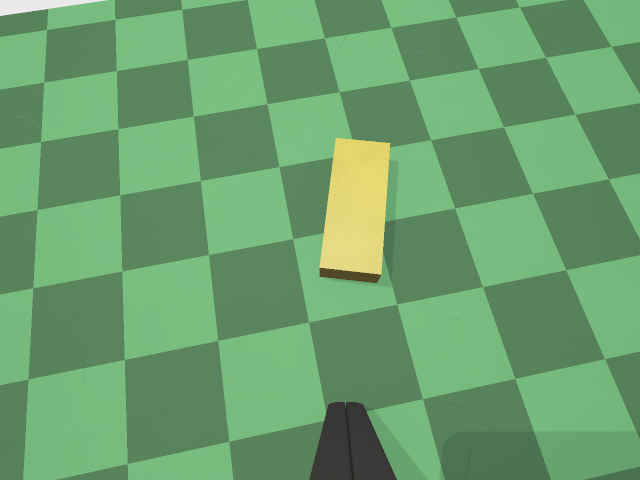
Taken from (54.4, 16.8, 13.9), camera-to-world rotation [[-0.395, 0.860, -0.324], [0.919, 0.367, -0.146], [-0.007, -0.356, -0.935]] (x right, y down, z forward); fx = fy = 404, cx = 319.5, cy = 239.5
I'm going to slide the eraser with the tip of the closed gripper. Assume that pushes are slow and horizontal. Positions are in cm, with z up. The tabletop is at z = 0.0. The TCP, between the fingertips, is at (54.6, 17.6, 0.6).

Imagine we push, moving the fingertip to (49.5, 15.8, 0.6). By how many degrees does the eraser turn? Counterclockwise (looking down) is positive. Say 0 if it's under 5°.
0

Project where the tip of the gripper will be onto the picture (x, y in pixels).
(351, 244)

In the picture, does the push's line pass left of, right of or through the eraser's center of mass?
Through it

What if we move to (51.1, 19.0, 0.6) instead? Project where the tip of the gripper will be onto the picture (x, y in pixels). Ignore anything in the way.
(424, 321)
